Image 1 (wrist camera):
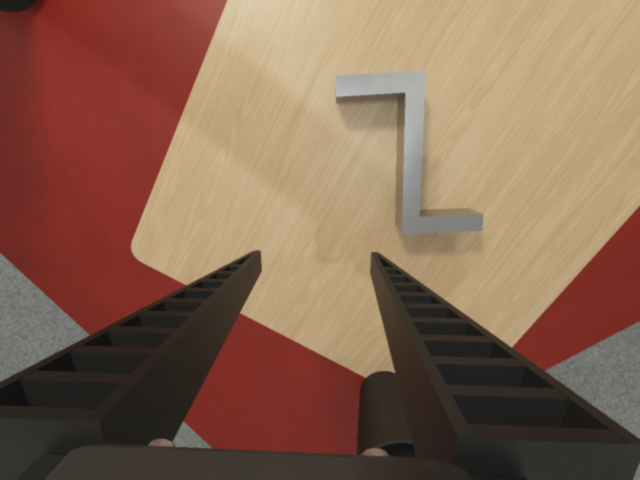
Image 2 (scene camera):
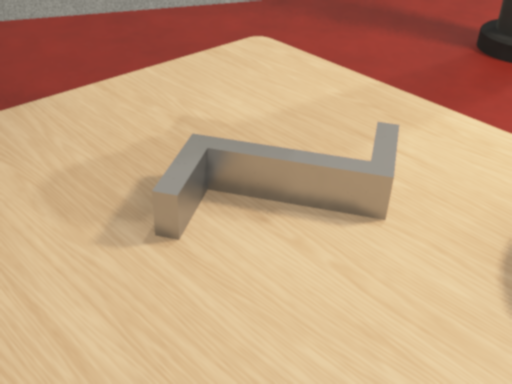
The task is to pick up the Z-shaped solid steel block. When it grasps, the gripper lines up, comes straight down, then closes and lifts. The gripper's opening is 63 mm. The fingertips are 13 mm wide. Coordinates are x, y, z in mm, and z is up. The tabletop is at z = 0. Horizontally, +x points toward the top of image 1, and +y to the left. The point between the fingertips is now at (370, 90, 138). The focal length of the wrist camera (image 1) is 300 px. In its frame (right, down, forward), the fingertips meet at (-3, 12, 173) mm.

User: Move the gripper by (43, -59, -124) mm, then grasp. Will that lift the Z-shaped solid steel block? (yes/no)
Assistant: yes

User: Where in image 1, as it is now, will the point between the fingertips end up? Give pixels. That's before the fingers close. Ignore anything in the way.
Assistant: (387, 172)
